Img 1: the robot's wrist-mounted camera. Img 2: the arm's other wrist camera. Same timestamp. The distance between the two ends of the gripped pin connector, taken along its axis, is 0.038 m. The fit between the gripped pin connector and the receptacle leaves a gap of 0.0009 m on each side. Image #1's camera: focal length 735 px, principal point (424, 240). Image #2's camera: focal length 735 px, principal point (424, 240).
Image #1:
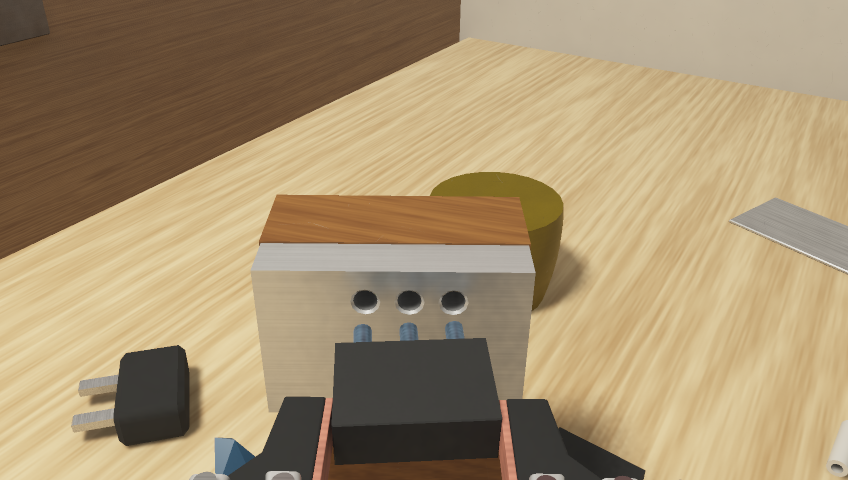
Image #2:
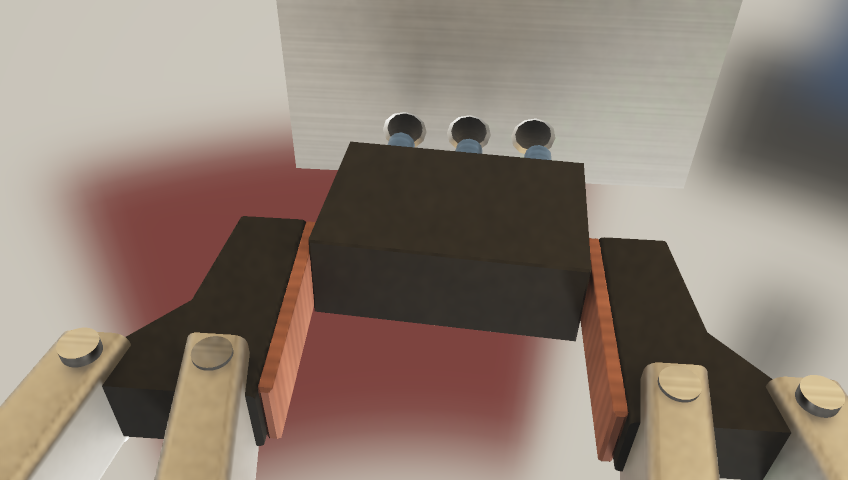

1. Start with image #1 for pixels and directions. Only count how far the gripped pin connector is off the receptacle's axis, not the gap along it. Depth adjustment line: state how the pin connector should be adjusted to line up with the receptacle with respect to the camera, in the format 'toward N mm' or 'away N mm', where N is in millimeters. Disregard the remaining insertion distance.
toward 2 mm
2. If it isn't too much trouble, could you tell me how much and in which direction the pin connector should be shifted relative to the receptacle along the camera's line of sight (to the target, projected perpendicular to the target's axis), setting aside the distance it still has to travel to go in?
2 mm toward the camera
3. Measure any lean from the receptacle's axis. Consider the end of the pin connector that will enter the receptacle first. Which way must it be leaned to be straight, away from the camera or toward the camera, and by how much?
Away from the camera, 4°
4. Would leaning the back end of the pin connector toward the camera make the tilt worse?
No
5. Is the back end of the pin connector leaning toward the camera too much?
No
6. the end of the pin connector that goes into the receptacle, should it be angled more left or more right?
right
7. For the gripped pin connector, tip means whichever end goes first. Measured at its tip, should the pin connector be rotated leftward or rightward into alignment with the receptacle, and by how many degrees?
Rightward, 4°
